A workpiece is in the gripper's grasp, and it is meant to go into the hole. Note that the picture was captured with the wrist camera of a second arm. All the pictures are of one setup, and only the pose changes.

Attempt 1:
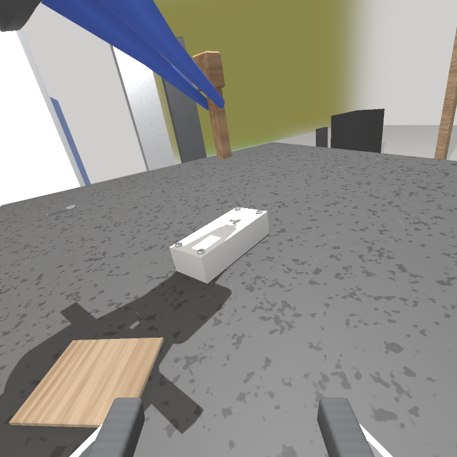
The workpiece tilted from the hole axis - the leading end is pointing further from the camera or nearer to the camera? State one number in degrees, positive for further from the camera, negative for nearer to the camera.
0

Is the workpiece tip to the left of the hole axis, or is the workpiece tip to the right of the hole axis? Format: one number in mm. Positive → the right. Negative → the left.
0
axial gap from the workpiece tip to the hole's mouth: 57 mm

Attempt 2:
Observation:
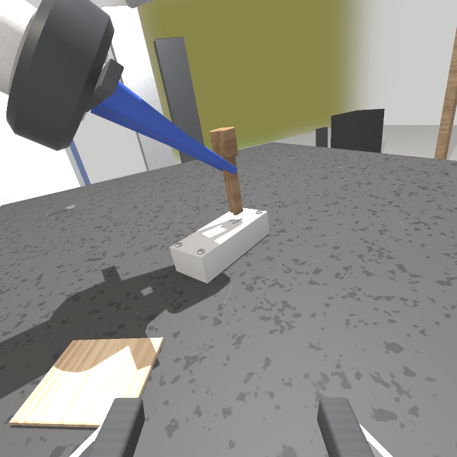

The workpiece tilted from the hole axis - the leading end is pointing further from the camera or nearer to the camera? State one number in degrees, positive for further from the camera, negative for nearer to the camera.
0

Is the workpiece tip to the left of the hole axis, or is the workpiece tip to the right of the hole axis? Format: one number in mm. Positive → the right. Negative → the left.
3
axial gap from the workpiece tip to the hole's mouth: 7 mm

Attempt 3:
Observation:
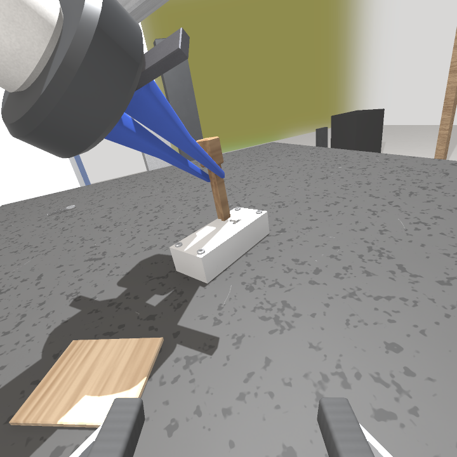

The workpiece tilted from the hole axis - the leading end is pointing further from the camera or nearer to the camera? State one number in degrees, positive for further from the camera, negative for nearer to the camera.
-2

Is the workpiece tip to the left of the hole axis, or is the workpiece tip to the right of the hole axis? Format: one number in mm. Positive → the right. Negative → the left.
-9
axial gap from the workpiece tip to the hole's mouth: 0 mm

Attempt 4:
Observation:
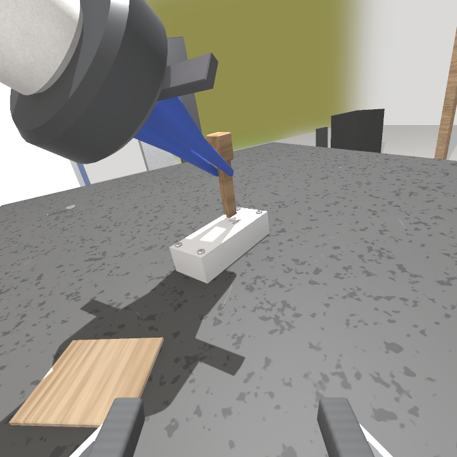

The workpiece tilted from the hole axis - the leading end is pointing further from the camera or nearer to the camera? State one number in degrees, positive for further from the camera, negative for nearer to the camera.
2

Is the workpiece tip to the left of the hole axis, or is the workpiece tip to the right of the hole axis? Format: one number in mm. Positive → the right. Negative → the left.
-3
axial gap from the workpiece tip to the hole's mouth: 3 mm

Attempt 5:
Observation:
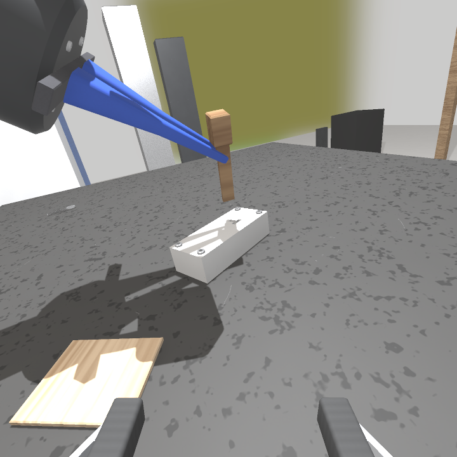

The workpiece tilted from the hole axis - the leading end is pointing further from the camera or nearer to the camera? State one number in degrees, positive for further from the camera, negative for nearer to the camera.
15

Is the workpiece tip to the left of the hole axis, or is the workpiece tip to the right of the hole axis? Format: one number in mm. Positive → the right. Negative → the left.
-2
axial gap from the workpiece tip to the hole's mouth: 21 mm

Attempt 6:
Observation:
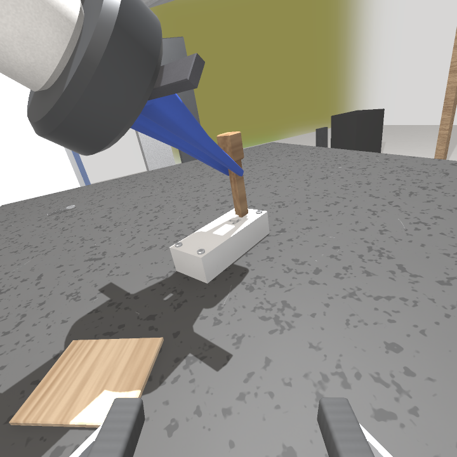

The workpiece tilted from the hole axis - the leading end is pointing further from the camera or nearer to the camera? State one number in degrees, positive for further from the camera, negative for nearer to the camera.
0

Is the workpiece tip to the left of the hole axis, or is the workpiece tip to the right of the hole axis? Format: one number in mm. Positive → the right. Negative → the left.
7
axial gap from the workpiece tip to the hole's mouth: 2 mm

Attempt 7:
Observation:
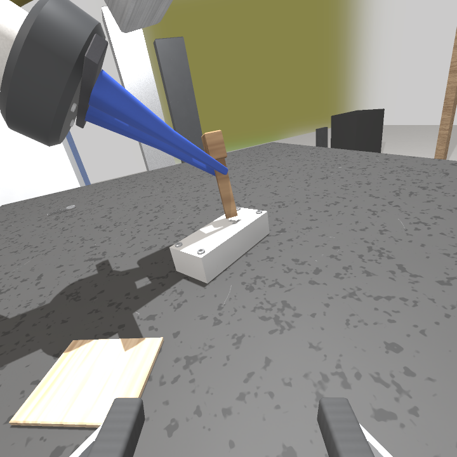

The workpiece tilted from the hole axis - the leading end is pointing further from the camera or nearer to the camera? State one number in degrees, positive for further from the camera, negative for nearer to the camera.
-12

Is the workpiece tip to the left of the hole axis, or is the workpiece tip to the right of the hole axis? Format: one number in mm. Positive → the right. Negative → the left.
-2
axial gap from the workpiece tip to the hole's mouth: 6 mm

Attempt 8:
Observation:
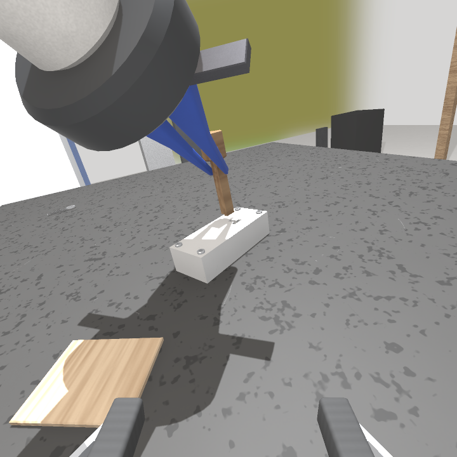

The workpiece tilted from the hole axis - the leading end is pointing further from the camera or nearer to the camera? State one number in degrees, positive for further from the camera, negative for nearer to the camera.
-1

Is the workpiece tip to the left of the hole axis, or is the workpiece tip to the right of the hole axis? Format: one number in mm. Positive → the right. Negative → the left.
-5
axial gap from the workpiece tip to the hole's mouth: 5 mm
